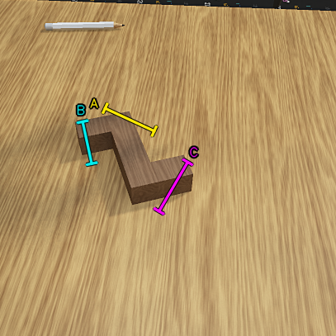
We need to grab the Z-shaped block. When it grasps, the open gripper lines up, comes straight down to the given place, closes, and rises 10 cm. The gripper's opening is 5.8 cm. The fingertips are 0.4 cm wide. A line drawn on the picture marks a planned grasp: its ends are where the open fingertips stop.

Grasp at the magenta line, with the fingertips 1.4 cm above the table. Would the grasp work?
No.
